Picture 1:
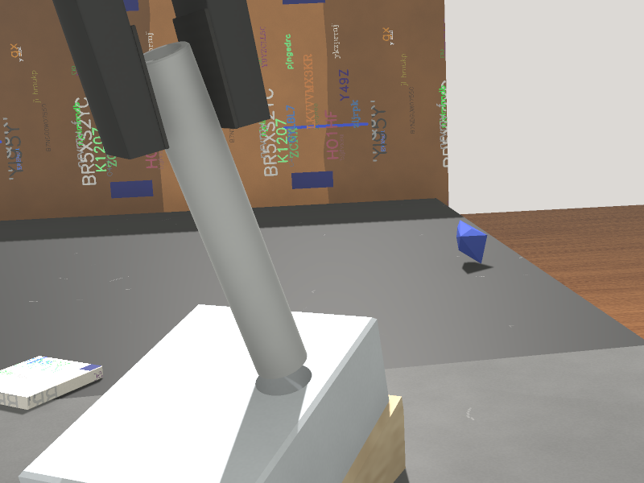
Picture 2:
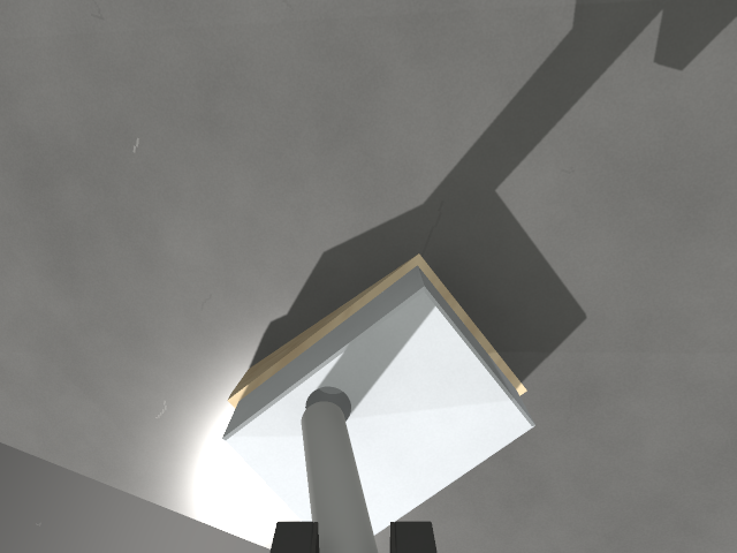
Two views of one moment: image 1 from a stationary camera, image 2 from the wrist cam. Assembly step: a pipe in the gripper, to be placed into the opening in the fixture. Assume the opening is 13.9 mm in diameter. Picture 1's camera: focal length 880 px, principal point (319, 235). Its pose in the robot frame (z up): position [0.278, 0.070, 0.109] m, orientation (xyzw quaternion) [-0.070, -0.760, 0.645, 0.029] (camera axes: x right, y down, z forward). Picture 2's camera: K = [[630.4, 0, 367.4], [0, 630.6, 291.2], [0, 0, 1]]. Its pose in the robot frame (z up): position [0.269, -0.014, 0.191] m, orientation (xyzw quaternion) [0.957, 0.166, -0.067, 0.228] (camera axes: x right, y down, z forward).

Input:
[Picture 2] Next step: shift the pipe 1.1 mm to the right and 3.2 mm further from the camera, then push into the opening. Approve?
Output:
Not yet. That move goes the wrong way. Tilt the pipe's tail end 9 degrees to the left, pivoting on its tip. Move the pipe 1.1 mm to the right and 3.2 mm nearer to the camera. Then push it straight in.
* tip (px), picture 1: (281, 362)
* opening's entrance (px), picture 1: (283, 379)
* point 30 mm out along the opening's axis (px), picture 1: (261, 268)
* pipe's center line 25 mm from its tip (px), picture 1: (248, 277)
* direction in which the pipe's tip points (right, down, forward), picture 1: [0.30, 0.85, 0.43]
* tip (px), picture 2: (323, 421)
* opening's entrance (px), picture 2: (328, 407)
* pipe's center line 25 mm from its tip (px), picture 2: (331, 466)
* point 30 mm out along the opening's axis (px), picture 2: (321, 459)
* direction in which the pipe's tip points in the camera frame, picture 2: [-0.15, -0.29, 0.95]
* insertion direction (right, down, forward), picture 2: [0.00, -0.27, 0.96]
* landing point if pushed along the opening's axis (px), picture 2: (323, 416)
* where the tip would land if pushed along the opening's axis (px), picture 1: (283, 371)
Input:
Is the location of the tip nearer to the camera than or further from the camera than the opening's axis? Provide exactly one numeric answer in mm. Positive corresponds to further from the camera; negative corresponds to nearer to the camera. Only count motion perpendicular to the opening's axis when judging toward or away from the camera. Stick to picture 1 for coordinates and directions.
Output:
+3.4
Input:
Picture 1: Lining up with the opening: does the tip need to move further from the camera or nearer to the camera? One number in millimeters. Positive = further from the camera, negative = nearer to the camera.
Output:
-3.4
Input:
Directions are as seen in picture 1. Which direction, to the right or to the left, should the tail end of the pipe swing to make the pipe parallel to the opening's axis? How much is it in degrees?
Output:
9 degrees right
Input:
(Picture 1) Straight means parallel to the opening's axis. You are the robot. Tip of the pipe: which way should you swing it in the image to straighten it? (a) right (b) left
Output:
b
